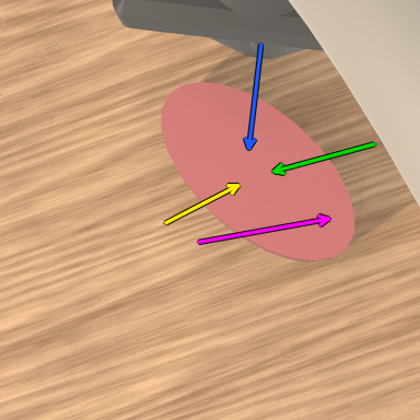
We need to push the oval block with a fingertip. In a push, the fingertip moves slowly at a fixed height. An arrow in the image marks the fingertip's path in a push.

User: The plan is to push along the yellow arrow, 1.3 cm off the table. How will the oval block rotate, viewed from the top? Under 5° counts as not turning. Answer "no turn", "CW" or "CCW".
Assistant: no turn
